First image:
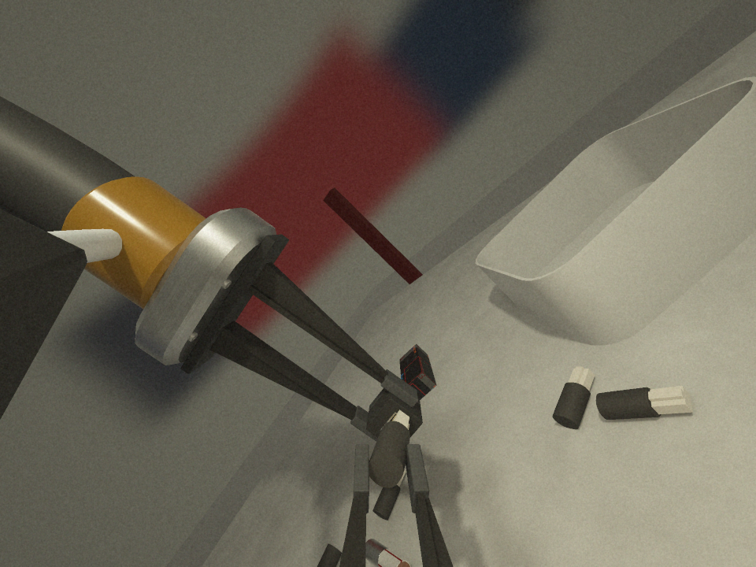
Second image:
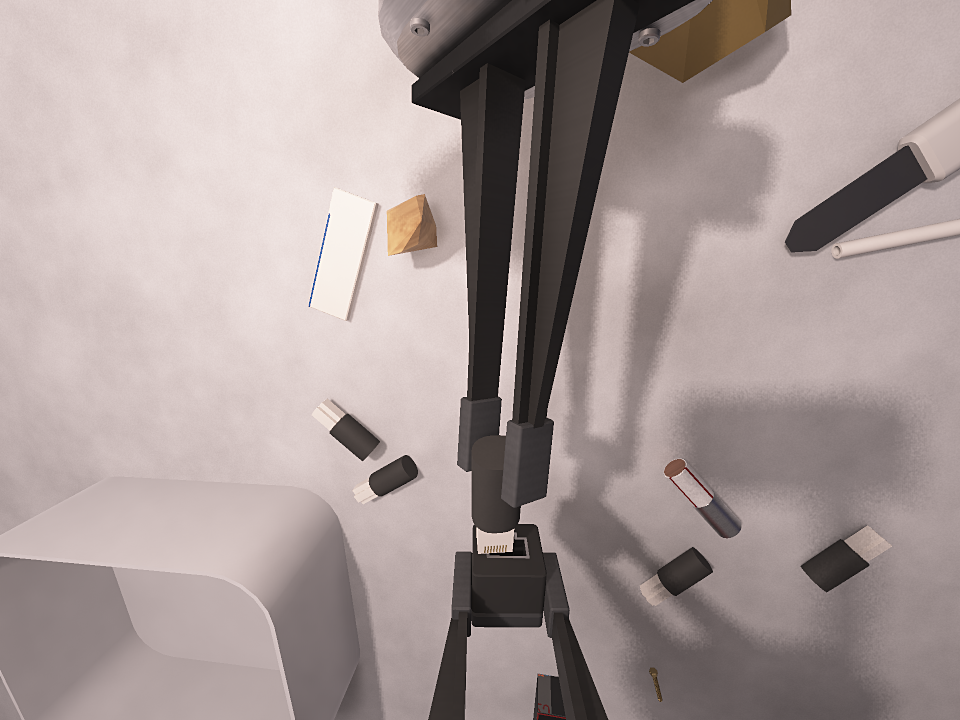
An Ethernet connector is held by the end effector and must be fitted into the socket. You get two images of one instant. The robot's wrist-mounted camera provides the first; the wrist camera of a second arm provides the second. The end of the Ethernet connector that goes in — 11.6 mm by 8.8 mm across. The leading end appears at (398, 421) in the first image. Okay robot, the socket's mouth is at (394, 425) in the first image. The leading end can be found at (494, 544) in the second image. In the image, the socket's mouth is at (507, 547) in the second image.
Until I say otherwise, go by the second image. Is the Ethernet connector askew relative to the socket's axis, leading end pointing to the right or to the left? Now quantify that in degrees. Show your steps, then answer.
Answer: Leading end at (494, 544)
30 mm back along its center line: (496, 481)
If it were straight, that would be at (496, 469)
The difference has a component of 0.8 px to the right
At about 3.23 px/mm, that's 0.8 / 3.23 = 0.2 mm
Its rear end leans asin(0.2 / 30) = 0° that way
Final answer: 0 deg
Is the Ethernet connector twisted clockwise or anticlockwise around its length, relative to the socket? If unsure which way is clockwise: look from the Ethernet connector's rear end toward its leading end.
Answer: Anticlockwise
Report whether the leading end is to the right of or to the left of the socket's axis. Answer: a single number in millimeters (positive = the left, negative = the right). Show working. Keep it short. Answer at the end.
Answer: Leading end at (494, 544), socket at (507, 547)
Gap along the axis ≈ 1.3 mm
Pushed straight in, it lands at (494, 547)
Its miss has a component of 13.1 px to the left
Scale that way ≈ 2.93 px/mm
Offset = 13.1 / 2.93 = 4.5 mm
Final answer: 4.5
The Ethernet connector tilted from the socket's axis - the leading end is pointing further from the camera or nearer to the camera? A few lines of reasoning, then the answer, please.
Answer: If it were straight, the Ethernet connector would be seen about 46° from end-on
It's seen about 35° from end-on
Its rear end leans 46 - 35 = 11° nearer to the camera, so its leading end points further from the camera
Final answer: Further
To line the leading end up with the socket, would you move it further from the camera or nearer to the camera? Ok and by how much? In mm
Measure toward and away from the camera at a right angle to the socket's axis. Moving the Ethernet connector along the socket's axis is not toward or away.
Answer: 0.5 mm further
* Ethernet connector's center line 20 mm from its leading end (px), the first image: (393, 441)
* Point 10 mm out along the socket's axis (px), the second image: (508, 523)
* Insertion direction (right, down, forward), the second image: [-0.02, 0.94, 0.33]
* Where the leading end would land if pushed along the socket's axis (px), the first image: (398, 419)
